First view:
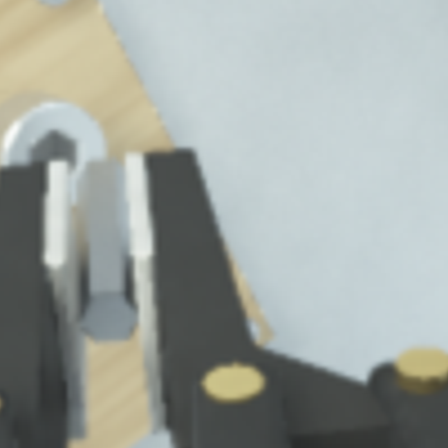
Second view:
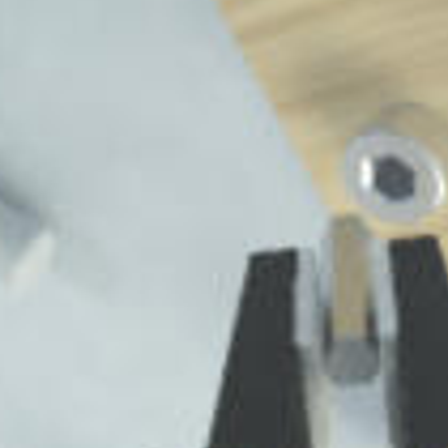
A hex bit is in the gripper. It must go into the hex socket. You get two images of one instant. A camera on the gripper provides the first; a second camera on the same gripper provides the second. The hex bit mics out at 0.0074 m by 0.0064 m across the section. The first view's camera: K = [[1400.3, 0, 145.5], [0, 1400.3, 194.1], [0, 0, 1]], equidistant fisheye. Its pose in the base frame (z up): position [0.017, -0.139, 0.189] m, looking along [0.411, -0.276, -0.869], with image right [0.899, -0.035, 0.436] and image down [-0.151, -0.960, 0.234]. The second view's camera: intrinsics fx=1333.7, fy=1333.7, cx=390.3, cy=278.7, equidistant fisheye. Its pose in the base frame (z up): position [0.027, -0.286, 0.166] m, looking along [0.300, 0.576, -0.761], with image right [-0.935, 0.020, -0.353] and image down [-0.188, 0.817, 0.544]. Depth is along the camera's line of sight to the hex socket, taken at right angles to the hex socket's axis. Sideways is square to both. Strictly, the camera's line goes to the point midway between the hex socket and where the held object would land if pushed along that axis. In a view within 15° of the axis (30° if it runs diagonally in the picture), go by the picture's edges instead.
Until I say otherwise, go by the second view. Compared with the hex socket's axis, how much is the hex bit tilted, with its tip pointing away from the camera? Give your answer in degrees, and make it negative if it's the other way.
21
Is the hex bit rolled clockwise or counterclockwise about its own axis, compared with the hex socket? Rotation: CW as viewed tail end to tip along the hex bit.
Clockwise
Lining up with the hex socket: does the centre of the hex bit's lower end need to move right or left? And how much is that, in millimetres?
0.4 mm right
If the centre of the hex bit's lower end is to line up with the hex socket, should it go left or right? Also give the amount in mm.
0.4 mm right
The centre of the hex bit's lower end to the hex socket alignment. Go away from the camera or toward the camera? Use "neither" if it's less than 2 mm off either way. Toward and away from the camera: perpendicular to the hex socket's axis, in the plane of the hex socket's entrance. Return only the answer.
neither
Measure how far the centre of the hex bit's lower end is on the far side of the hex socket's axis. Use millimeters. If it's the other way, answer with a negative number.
0.5
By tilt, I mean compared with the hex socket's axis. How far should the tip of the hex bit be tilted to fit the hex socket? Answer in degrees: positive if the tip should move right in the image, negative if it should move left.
+14°
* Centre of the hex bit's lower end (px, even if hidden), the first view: (103, 180)
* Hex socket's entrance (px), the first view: (55, 158)
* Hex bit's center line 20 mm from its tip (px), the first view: (106, 252)
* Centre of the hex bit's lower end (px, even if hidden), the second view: (347, 234)
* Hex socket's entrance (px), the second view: (390, 180)
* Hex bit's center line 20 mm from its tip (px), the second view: (349, 300)
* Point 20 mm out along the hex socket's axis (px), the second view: (336, 254)
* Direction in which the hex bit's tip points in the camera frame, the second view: [-0.05, -0.43, 0.90]
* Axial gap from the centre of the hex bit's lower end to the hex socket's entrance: 14.9 mm
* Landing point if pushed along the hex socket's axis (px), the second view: (386, 181)
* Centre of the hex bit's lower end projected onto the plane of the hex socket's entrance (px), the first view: (59, 156)
